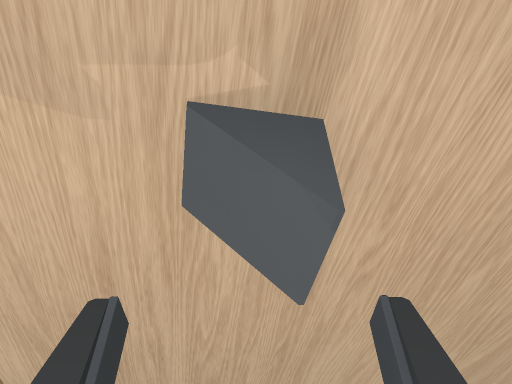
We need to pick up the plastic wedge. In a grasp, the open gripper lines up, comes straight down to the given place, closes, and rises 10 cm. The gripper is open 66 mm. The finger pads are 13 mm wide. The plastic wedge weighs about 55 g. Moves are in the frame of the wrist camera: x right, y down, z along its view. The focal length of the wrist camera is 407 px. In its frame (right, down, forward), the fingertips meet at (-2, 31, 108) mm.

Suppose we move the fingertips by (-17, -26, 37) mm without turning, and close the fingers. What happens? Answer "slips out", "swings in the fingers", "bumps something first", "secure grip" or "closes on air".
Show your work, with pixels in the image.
Open fingertips: (109, 205) and (295, 204)
Their height above the table: 22 mm
Way in: a finger hits the plastic wedge at (313, 269).
Answer: bumps something first
